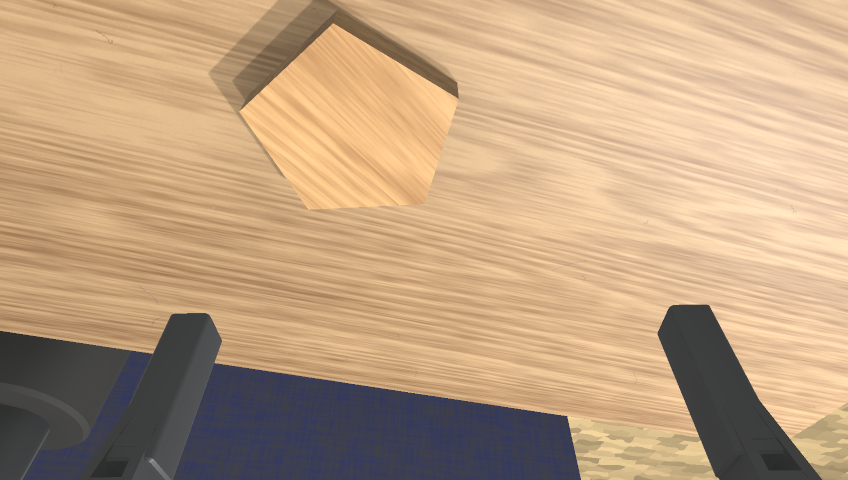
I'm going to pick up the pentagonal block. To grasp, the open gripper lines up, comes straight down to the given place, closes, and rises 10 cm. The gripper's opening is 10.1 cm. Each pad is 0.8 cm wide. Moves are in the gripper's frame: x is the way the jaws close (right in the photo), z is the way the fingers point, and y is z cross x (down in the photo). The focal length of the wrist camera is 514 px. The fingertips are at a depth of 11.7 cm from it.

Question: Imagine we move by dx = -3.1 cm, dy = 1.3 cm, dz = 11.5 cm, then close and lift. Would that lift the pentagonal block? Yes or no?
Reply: Yes

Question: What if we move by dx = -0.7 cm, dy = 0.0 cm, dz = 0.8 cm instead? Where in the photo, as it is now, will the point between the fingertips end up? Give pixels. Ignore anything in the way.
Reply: (406, 297)

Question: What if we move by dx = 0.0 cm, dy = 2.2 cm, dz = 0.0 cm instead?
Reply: (438, 376)

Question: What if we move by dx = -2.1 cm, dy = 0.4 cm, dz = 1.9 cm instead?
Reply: (357, 274)

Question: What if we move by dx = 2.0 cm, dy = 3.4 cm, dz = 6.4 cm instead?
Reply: (492, 241)

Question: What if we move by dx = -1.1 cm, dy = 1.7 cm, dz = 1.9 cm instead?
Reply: (396, 306)

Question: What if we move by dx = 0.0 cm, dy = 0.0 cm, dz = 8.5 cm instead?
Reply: (433, 130)

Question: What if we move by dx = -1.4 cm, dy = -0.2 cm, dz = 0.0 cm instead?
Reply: (375, 319)

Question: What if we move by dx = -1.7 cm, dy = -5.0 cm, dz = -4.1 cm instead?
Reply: (273, 340)
